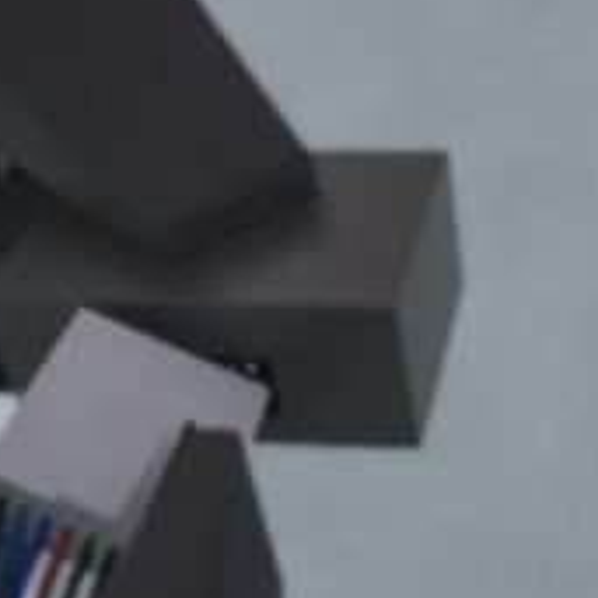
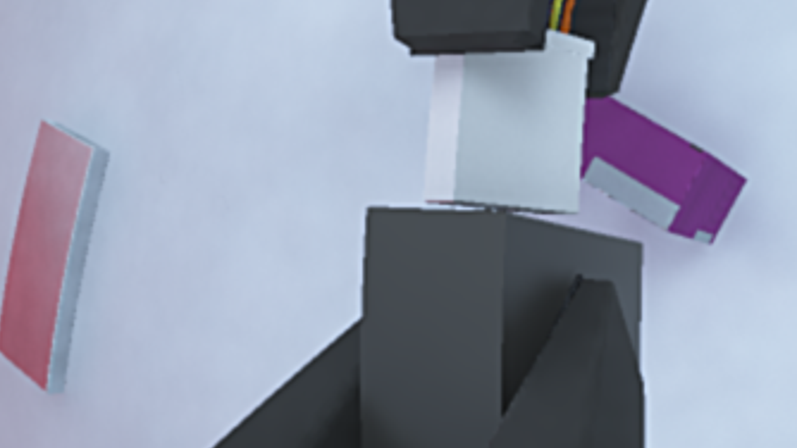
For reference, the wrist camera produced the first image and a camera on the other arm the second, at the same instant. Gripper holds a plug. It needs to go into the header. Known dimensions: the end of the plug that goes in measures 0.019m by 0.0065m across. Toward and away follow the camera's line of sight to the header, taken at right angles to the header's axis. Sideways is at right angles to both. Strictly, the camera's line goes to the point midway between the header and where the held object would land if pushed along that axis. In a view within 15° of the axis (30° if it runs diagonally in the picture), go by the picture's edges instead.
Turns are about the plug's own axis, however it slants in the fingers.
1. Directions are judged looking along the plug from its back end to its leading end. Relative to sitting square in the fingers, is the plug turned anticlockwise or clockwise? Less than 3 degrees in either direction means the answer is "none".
clockwise
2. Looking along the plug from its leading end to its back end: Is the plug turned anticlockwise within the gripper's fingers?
yes
